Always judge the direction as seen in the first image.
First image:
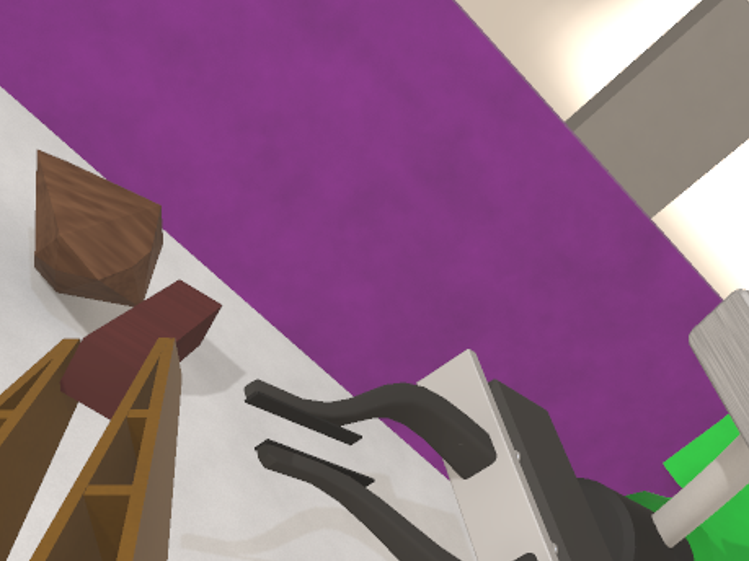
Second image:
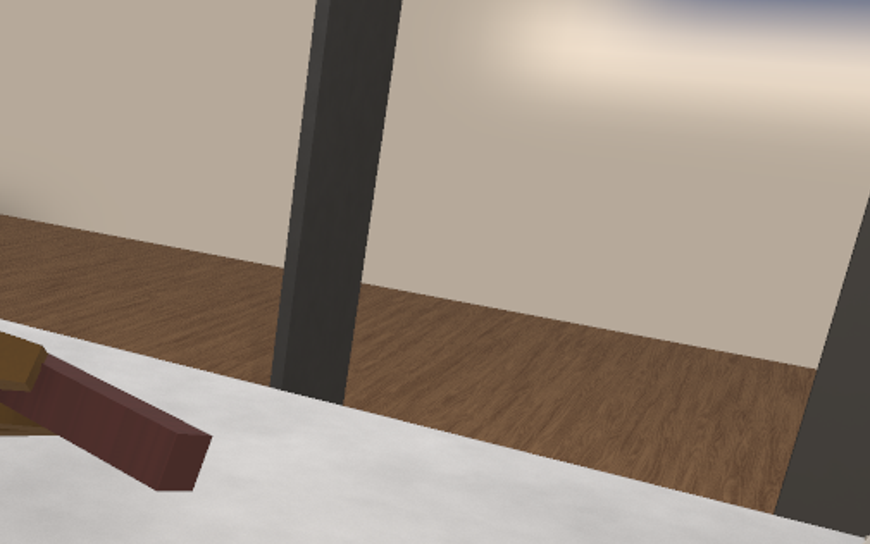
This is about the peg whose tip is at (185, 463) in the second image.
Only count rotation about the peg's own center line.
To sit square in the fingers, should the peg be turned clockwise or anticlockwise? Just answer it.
anticlockwise
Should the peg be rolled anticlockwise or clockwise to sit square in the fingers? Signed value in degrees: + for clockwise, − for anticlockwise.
-32
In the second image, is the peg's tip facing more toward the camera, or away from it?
toward
